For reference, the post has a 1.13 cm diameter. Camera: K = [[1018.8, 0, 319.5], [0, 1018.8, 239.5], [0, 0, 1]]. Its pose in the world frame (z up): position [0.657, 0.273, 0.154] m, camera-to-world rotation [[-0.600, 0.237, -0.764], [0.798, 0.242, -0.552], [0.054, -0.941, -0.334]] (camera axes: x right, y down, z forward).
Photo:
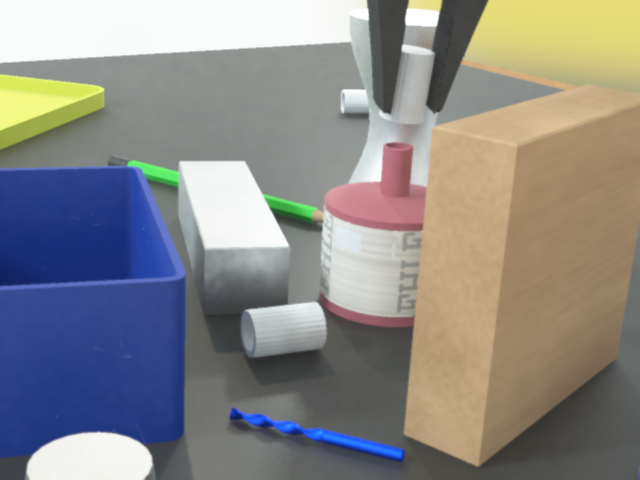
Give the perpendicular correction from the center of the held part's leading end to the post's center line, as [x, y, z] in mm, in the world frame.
[0.1, -0.1, 0.0]
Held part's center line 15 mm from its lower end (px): (408, 77)

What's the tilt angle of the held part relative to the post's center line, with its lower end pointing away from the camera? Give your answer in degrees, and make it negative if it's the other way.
+1.0
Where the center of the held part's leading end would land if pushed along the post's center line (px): (398, 145)
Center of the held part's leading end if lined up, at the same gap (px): (400, 117)
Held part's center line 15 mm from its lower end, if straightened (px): (404, 77)
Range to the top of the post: 38.0 cm

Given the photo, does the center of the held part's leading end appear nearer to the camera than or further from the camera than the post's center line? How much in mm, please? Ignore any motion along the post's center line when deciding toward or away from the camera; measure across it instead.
0.1 mm further
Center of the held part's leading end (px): (400, 117)
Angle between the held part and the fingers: 10.0°
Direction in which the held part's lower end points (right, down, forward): [-0.14, 0.92, 0.36]

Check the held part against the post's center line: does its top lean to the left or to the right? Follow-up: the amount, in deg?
5.3° right

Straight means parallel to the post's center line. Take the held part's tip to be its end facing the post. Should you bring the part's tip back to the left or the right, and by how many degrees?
The right, 5.3°
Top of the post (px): (398, 145)

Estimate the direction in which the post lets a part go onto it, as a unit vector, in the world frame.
[0.00, 0.00, -1.00]
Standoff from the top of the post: 10.5 mm
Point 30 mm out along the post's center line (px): (404, 64)
